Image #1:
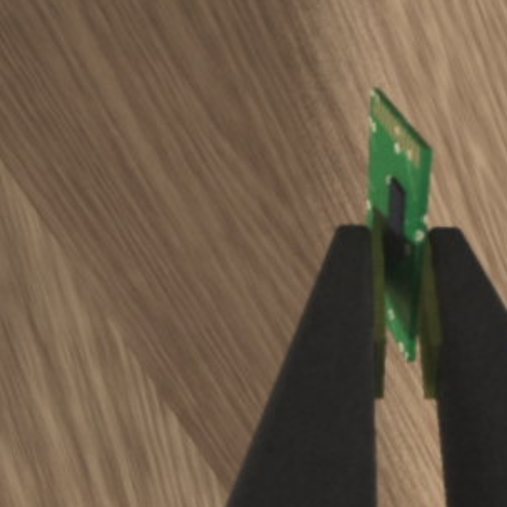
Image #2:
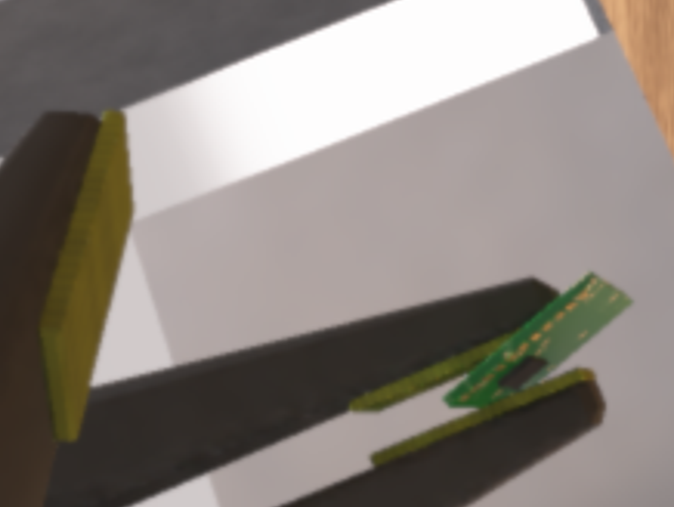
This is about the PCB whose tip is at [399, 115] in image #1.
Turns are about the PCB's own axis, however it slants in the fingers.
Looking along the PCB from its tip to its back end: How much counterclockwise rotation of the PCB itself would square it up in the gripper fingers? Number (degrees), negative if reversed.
-17
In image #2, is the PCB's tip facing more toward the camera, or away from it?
Toward
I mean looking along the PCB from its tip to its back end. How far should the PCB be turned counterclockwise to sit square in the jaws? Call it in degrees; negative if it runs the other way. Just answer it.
-17
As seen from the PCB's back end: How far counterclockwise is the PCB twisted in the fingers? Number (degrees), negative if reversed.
-17
